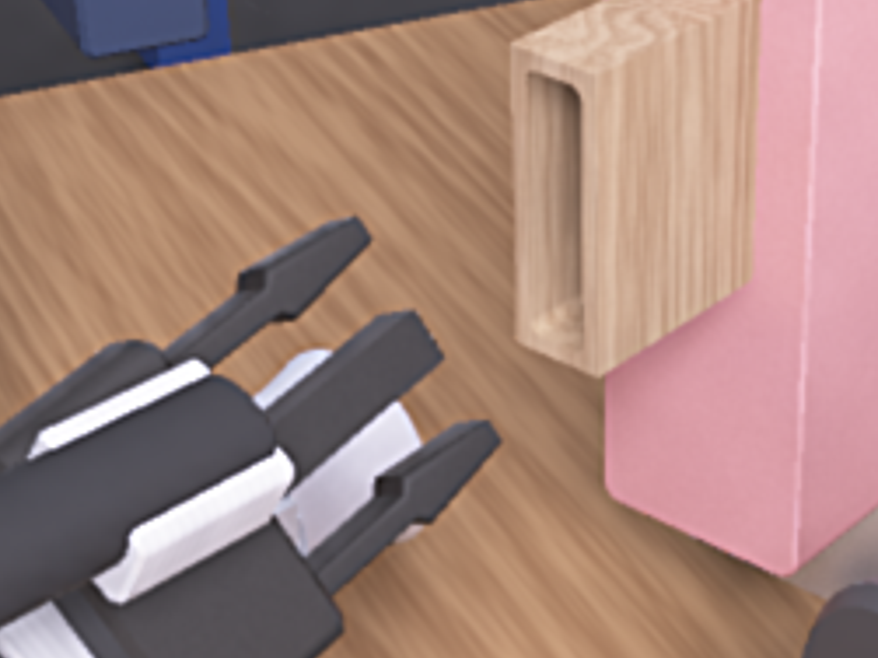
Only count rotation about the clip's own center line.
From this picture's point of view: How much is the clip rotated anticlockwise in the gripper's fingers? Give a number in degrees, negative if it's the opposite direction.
-31
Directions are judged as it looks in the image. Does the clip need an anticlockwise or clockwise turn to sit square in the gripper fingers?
Anticlockwise
